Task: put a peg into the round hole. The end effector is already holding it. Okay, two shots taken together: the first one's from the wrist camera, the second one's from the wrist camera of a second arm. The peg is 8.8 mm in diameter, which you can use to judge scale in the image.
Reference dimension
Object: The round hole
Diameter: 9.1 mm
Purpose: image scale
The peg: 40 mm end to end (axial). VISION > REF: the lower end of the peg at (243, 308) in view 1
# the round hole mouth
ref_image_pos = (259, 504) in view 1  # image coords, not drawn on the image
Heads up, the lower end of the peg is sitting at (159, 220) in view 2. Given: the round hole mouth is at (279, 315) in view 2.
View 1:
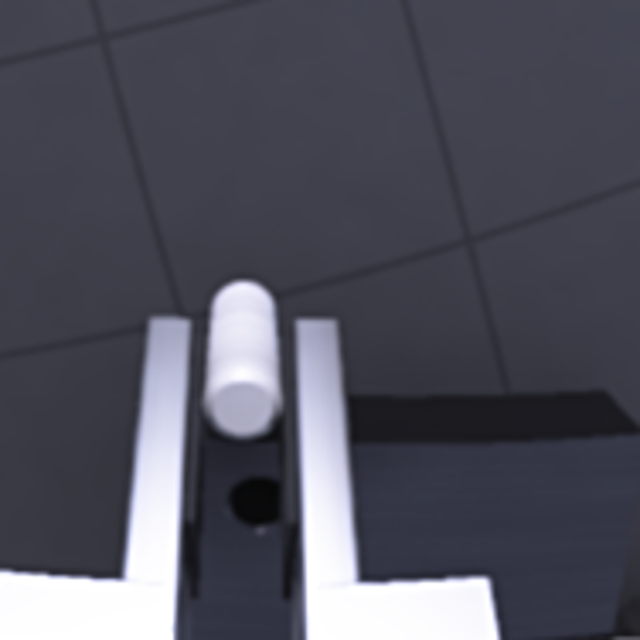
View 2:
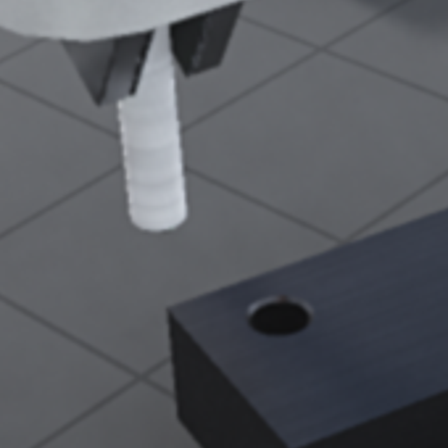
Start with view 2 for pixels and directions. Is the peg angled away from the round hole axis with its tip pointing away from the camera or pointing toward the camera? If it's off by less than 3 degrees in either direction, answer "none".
none

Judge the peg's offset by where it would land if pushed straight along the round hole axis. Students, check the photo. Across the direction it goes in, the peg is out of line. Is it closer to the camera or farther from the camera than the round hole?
Farther

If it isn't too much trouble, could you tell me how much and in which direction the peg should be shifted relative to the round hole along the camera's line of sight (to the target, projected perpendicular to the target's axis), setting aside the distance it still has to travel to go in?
28.0 mm toward the camera

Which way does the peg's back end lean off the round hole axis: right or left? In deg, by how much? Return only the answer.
left, 0.2 degrees
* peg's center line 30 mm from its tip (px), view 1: (242, 377)
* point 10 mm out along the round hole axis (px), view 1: (260, 534)
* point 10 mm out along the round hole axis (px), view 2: (276, 260)
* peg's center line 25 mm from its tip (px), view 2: (145, 85)
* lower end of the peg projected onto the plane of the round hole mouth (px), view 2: (159, 221)
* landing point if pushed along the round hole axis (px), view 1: (243, 308)

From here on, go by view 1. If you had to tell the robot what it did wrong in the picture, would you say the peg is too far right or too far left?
I'd say it's too far left.
